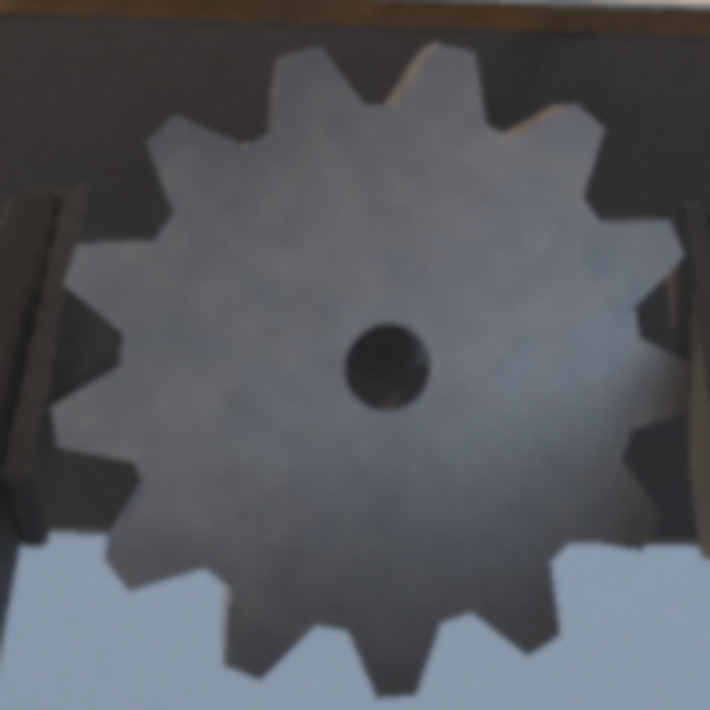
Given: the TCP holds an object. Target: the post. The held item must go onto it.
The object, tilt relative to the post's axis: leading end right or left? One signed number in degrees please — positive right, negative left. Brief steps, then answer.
Leading end at [375, 354]
10 mm back along its center line: [393, 373]
If it were straight, that would be at [373, 371]
The difference has a component of 19.5 px right
At about 13.96 px/mm, that's 19.5 / 13.96 = 1.4 mm
Its rear end leans asin(1.4 / 10) = 8° that way, so its leading end points left
So: -8

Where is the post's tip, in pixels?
[375, 343]

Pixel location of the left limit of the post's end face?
[339, 344]

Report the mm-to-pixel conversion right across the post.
12.3

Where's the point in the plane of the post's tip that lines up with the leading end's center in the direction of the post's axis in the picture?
[375, 345]
